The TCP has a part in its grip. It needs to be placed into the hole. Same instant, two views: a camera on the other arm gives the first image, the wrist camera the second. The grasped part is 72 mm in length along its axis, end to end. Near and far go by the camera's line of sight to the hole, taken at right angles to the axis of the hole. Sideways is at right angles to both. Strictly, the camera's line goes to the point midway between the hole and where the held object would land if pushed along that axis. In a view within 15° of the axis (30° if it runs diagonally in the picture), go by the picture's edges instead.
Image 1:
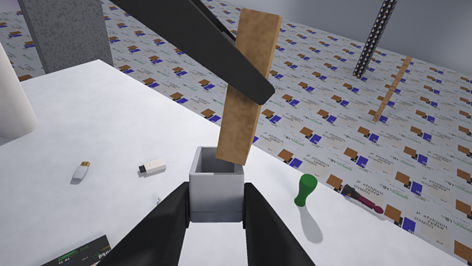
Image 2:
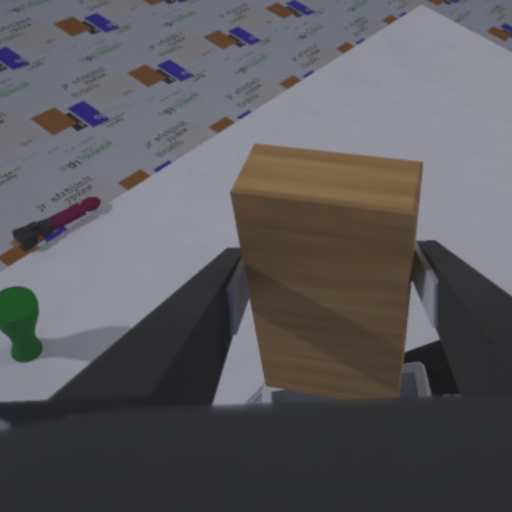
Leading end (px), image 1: (236, 147)
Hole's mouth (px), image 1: (217, 158)
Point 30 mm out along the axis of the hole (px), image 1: (217, 106)
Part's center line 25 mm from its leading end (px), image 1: (244, 107)
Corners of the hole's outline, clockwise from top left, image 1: (201, 147), (234, 147), (238, 172), (194, 172)
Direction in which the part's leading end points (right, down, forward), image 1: [-0.18, 0.89, 0.43]
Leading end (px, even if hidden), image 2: (336, 373)
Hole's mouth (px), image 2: (344, 419)
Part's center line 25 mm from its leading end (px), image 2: (334, 318)
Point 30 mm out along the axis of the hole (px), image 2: (318, 377)
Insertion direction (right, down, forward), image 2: [0.21, 0.61, 0.77]
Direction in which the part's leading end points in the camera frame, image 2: [0.01, 0.74, 0.68]
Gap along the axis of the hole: 6.6 mm
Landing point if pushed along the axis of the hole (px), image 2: (341, 382)
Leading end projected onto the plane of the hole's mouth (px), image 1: (236, 158)

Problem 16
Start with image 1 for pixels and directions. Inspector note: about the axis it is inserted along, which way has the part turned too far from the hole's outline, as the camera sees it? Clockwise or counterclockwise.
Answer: clockwise

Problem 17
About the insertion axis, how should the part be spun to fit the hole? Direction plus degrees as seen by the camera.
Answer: CCW 13°

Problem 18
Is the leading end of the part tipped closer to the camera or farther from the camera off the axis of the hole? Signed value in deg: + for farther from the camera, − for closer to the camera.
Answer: 12

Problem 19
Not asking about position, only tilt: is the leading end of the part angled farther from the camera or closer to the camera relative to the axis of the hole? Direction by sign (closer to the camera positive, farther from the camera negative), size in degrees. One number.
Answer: -12

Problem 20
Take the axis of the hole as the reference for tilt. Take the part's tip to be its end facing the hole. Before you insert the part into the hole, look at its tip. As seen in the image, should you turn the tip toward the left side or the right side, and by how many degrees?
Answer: The right side, 9 degrees

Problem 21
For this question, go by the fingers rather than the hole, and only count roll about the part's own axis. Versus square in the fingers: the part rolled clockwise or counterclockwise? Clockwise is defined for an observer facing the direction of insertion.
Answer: Clockwise

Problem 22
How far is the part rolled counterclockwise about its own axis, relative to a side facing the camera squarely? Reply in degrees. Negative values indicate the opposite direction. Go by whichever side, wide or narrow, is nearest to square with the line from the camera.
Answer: -6

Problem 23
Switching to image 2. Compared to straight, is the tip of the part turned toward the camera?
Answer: Yes

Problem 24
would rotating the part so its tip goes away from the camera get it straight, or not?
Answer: yes
